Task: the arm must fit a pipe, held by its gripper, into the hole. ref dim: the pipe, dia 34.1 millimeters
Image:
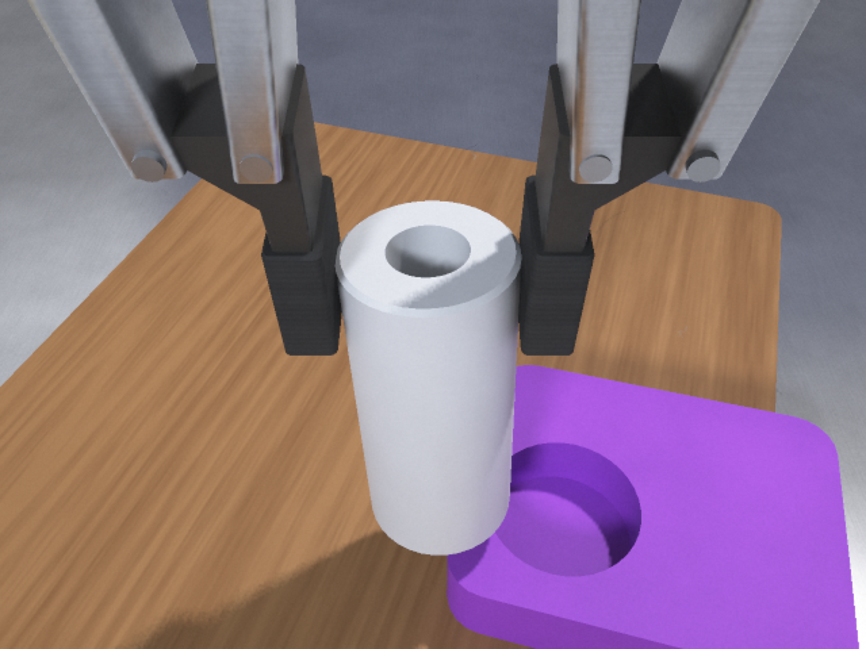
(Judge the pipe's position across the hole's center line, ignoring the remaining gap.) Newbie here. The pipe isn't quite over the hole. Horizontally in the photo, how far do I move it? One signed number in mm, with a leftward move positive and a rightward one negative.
-31 mm
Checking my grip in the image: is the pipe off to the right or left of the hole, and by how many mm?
Left, 31 mm
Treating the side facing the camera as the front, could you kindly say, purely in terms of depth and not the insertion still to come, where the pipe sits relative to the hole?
In front of it
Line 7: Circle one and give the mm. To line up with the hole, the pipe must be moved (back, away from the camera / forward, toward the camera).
Back, away from the camera, 8 mm
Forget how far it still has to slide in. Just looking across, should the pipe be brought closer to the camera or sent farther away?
farther away
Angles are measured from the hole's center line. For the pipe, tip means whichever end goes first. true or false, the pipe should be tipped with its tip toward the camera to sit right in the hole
false
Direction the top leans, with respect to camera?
Away from the camera.
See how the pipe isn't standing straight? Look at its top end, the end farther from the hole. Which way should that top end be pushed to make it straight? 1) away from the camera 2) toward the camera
2
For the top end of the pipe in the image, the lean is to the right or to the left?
left
